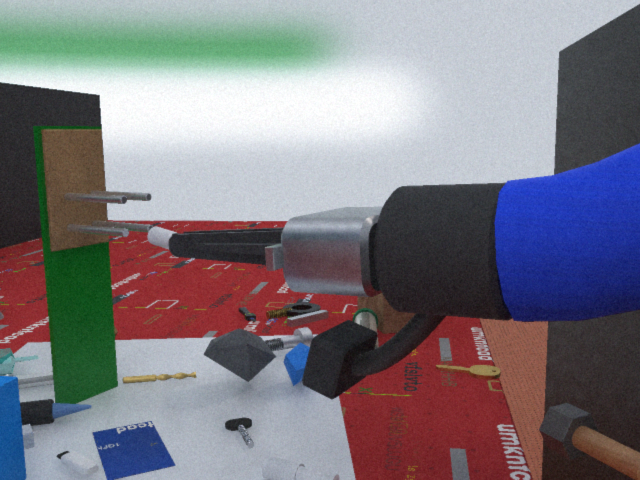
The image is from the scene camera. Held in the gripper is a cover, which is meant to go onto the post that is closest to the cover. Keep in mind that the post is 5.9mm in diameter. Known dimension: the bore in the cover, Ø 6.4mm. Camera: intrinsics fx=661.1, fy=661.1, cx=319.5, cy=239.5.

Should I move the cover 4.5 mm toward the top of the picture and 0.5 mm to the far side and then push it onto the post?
Not yet. Swing the cover's back end 8° toward the top of the picture and 4° to the far side, pivoting on its leading end. Then make that move, and guide it straight on.

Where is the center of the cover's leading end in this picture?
[154, 235]

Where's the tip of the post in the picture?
[150, 228]

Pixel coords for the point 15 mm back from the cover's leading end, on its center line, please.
[168, 239]

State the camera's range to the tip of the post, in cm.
50.7 cm

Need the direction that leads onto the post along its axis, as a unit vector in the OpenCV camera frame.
[-0.85, -0.07, 0.52]

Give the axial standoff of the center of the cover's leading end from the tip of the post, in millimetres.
5.0 mm

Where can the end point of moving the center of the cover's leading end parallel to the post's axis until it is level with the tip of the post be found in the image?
[149, 234]

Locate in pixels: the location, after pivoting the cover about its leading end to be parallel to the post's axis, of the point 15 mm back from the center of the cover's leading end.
[169, 236]

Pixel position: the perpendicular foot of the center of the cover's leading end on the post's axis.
[155, 229]
